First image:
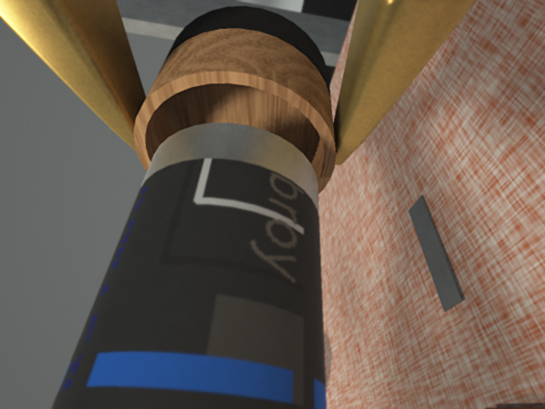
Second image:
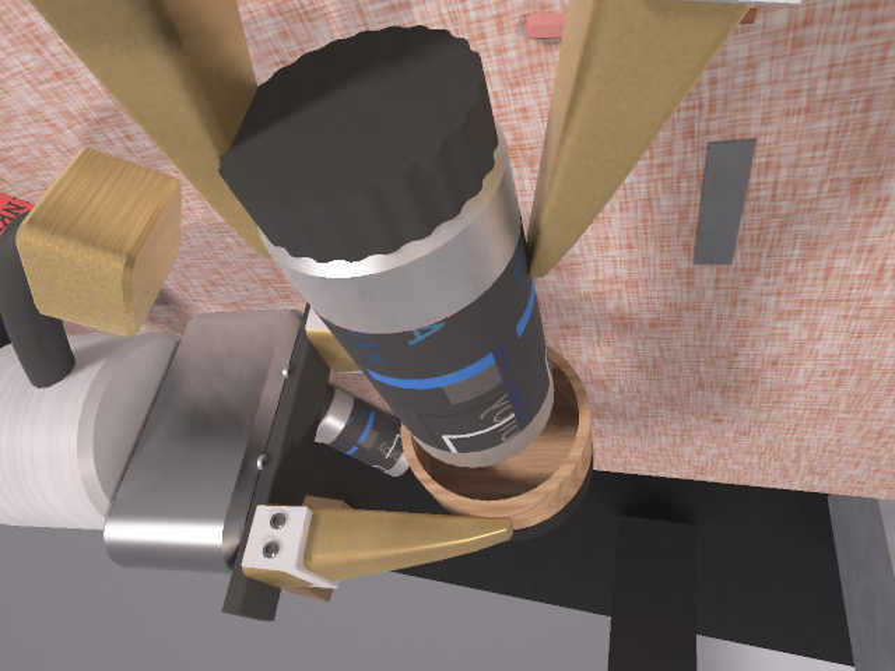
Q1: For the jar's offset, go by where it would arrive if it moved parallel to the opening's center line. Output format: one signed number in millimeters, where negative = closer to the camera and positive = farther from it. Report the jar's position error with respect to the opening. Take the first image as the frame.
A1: -2.4
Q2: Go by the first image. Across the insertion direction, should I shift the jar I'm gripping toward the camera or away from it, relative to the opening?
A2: I should shift it away from the camera.
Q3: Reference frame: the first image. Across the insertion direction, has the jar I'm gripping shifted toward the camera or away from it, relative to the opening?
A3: It has shifted toward the camera.
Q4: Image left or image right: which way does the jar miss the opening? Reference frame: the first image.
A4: Image right
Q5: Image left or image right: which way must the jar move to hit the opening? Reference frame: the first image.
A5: Image left
